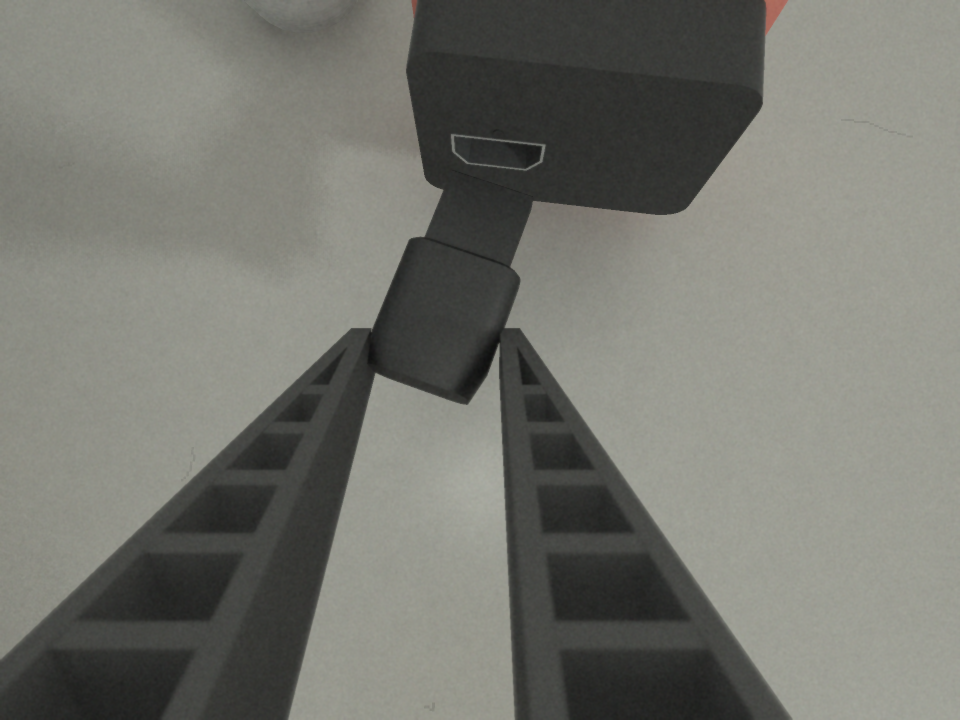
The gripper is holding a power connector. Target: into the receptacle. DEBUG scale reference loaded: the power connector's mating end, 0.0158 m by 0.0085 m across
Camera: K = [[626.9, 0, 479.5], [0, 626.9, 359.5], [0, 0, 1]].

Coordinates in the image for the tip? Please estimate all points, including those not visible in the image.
(492, 193)

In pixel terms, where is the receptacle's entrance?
(497, 153)

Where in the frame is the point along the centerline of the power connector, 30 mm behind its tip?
(435, 339)

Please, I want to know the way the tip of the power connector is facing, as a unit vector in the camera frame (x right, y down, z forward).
[0.34, -0.92, 0.21]

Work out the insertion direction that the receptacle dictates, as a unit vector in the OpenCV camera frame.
[0.12, -0.97, 0.20]

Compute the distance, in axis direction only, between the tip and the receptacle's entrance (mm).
8.2 mm

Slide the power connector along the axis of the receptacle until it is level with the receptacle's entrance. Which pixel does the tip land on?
(497, 153)

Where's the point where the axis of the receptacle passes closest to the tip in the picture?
(492, 193)

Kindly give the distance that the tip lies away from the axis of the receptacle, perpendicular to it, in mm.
0.0 mm
